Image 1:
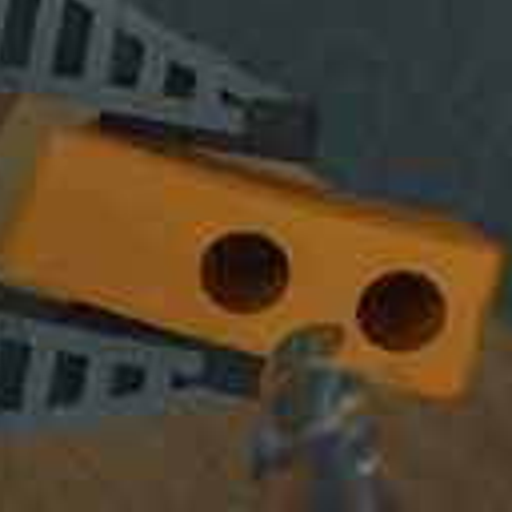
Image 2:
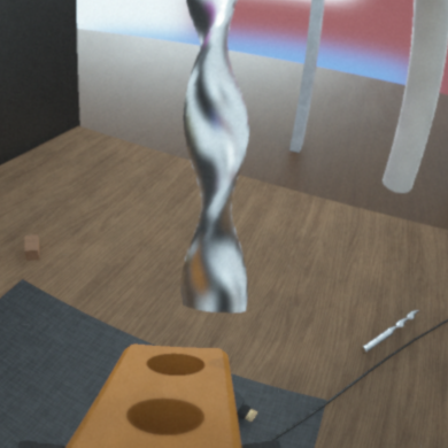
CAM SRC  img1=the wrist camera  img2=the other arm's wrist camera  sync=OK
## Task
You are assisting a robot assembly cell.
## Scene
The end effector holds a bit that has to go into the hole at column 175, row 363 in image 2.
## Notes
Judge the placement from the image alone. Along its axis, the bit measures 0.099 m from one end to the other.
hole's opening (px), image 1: [401, 312]
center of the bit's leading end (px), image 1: [311, 358]
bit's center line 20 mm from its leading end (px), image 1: [313, 402]
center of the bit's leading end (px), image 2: [213, 307]
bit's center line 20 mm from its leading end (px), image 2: [216, 153]
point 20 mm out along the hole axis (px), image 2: [181, 239]
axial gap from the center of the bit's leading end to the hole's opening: 12.0 mm
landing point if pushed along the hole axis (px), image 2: [207, 388]
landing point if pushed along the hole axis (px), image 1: [309, 336]
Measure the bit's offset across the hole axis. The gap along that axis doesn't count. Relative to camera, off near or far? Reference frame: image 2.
Near
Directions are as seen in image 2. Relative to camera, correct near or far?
Far
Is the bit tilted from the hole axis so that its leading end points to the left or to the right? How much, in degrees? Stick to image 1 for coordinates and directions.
0 deg
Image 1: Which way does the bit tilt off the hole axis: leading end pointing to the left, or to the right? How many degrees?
0 deg
